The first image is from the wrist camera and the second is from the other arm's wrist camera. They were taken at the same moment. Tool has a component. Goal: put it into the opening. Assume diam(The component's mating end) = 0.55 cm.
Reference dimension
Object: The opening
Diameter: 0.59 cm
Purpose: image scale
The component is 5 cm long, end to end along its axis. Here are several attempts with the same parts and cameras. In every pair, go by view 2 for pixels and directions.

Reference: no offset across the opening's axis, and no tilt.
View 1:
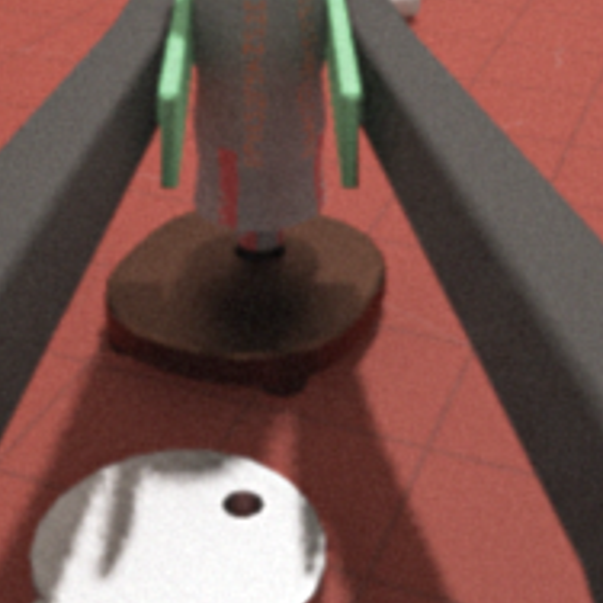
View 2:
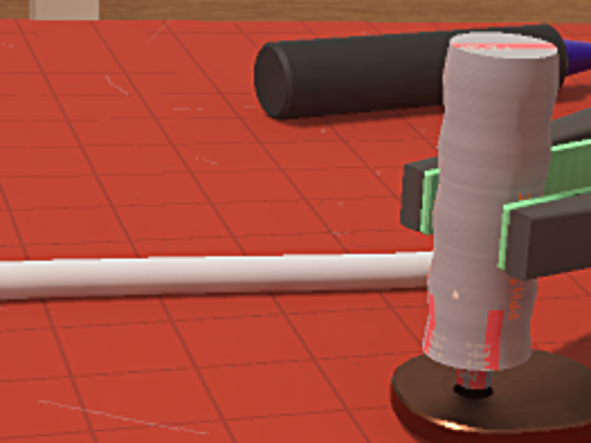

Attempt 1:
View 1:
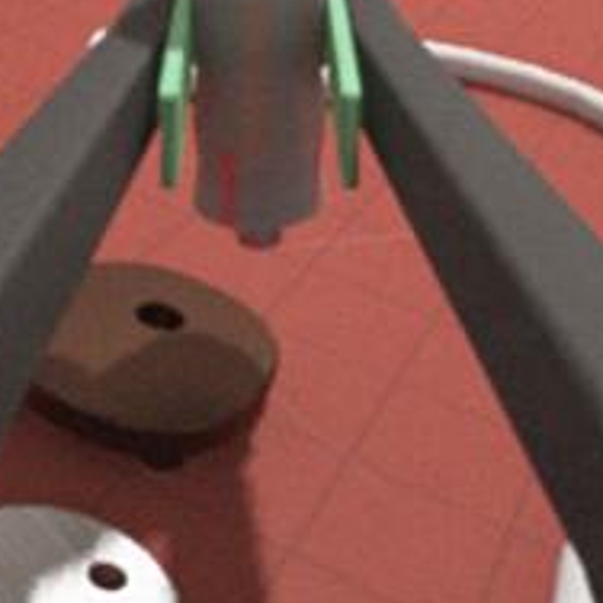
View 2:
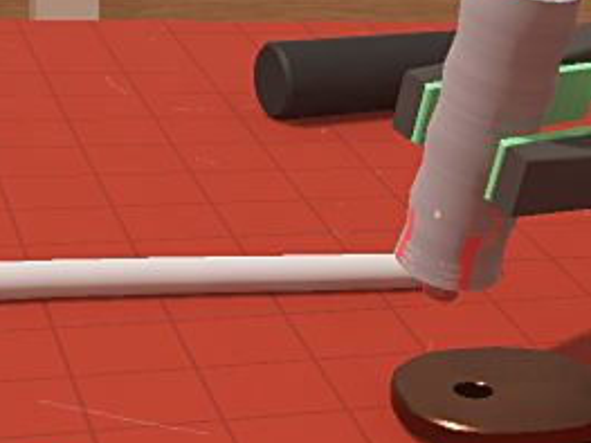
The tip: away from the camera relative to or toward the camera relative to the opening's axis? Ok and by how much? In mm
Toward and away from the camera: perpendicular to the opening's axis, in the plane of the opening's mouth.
away, 7 mm
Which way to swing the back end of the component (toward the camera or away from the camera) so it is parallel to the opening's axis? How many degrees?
away, 8.9°
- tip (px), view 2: [439, 292]
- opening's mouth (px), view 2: [473, 389]
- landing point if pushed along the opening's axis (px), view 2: [433, 368]
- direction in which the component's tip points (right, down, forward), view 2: [-0.27, 0.82, 0.51]

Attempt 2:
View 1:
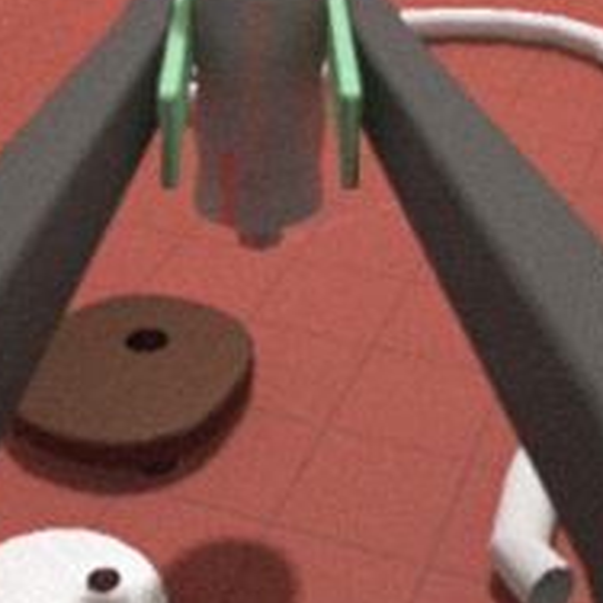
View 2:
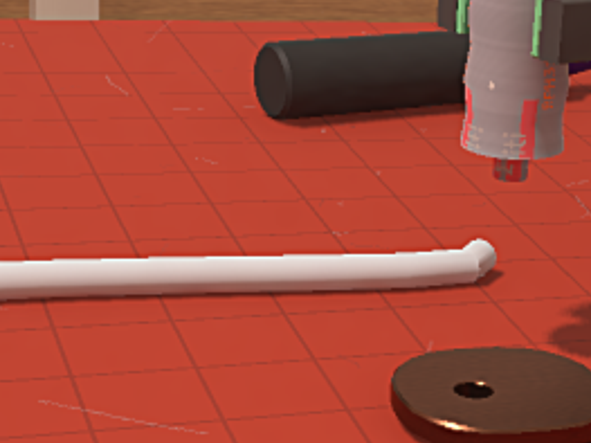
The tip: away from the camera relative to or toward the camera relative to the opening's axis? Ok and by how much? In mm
away, 24 mm
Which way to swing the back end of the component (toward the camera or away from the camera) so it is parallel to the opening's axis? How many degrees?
toward, 0.3°
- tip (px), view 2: [509, 177]
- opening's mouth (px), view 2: [473, 389]
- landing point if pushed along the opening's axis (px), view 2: [495, 328]
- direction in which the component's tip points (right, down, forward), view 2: [-0.08, 0.92, 0.39]

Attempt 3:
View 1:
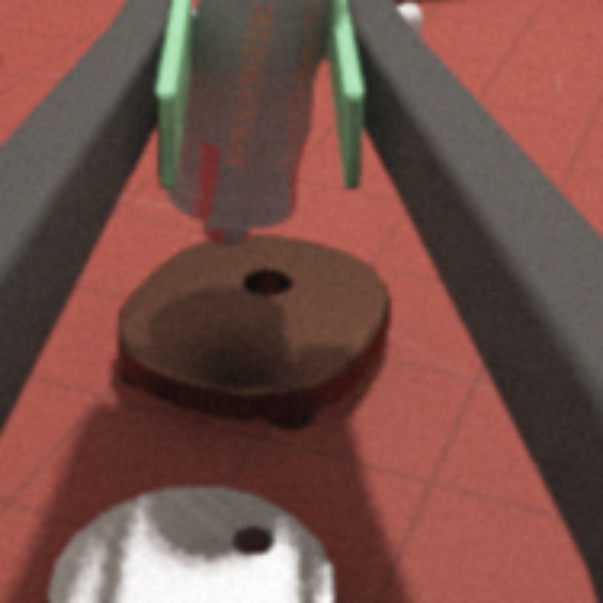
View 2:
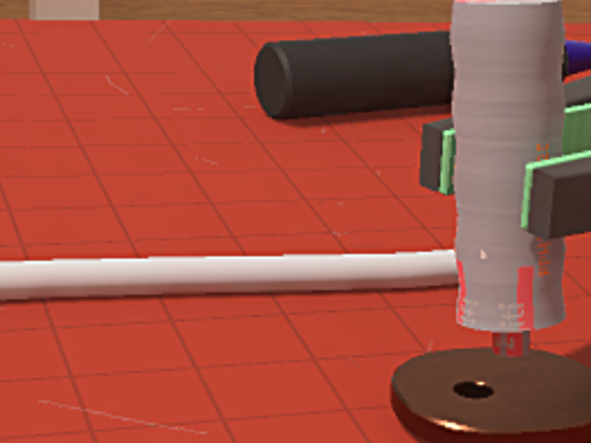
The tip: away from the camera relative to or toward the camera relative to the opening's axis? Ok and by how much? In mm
toward, 2 mm
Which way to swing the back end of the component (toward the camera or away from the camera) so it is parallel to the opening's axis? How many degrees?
toward, 6.8°
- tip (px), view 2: [511, 351]
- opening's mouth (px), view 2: [473, 389]
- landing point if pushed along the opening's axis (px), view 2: [506, 398]
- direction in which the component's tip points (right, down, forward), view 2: [0.00, 0.96, 0.28]

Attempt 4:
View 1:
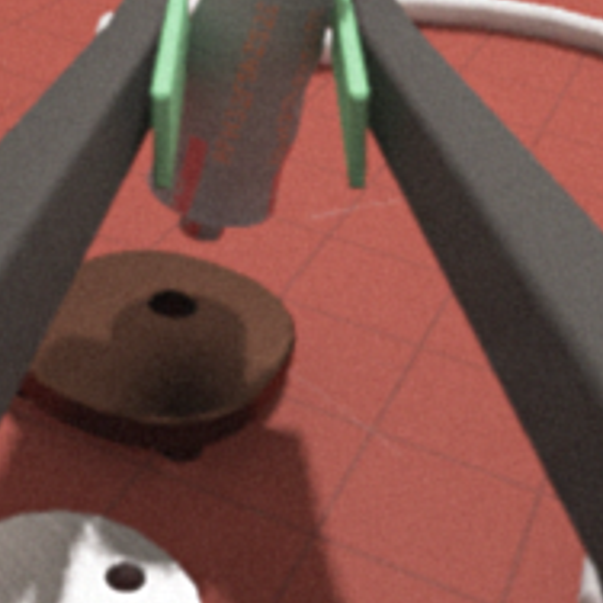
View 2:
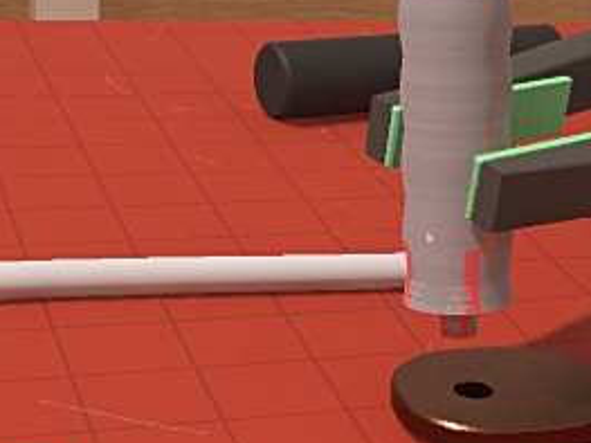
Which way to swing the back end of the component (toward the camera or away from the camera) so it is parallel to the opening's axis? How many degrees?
toward, 5.7°
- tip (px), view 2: [459, 334]
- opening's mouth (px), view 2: [473, 389]
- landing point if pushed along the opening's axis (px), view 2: [454, 388]
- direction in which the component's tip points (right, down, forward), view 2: [-0.01, 0.95, 0.30]

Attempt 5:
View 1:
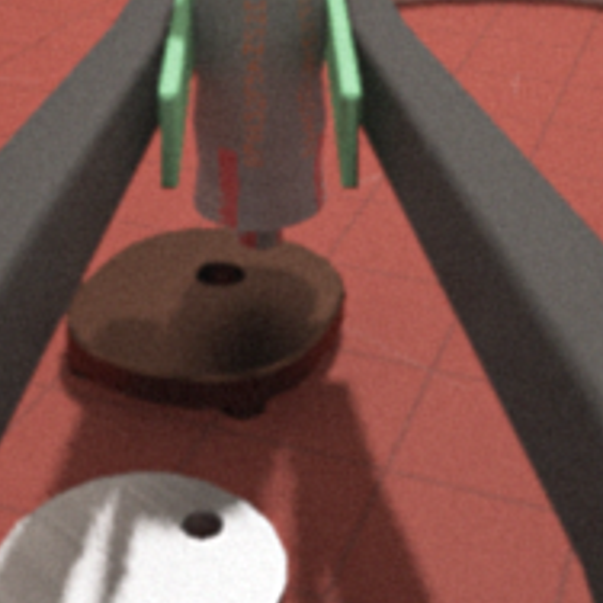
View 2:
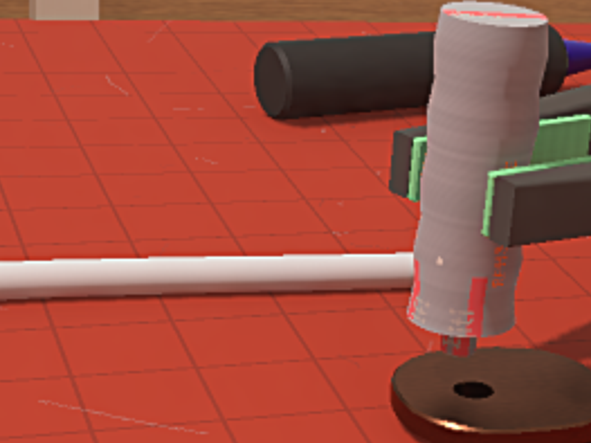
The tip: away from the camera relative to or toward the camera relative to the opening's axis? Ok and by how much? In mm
away, 4 mm
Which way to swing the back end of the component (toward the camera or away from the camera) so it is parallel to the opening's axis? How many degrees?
toward, 0.3°
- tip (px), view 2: [457, 349]
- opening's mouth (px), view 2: [473, 389]
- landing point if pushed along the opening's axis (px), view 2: [455, 378]
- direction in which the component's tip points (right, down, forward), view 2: [-0.13, 0.92, 0.38]
